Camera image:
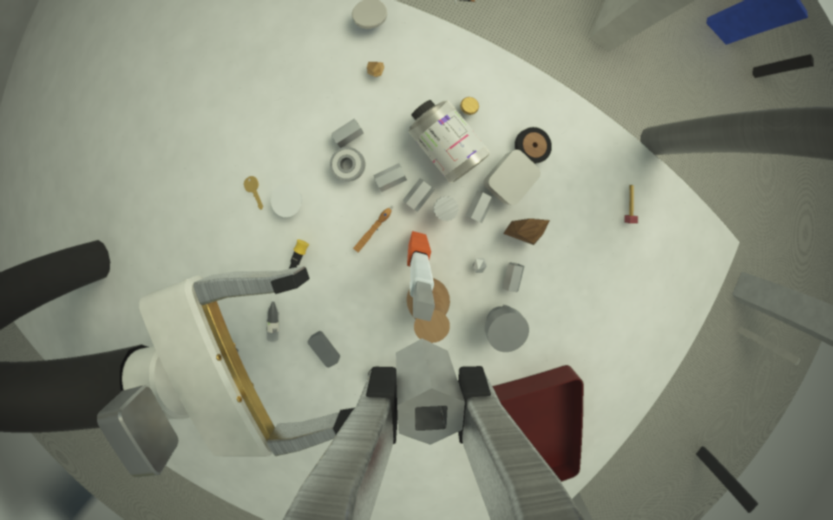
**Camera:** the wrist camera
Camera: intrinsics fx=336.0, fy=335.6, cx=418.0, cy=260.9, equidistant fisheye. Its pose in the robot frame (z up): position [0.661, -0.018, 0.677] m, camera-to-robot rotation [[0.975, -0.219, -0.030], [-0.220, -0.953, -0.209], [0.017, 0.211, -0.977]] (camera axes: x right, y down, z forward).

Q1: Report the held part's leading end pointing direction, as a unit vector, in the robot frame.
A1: [-0.05, 0.02, -1.00]
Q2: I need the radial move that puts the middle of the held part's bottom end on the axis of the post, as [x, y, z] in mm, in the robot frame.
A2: [3.3, 4.2, 0.0]
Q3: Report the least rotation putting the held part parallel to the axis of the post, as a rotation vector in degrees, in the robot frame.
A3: [-1, -3, 0]
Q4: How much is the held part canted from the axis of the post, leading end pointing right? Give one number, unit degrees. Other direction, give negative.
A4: -3.2
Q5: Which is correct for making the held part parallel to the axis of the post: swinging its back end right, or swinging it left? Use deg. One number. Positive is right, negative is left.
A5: -3.2
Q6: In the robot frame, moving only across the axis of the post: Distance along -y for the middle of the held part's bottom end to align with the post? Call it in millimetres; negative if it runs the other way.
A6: -4.2
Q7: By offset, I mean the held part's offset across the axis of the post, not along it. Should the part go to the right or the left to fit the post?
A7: It should go to the right.
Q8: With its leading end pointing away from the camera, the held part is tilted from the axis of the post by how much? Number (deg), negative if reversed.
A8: -0.9
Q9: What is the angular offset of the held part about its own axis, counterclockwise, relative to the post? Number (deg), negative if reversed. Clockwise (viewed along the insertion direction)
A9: 14.9
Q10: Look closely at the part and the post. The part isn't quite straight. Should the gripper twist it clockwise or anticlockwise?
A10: clockwise
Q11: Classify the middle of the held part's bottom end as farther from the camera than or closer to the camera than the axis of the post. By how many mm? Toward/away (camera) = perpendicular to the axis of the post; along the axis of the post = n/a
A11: farther, 4.7 mm
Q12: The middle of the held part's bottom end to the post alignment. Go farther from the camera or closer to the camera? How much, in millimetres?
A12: closer, 4.7 mm
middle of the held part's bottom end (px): (421, 364)
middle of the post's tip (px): (423, 311)
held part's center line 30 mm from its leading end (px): (429, 410)
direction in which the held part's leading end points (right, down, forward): [-0.07, -0.22, 0.97]
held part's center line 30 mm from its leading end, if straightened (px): (424, 409)
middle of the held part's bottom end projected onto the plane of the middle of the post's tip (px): (419, 319)
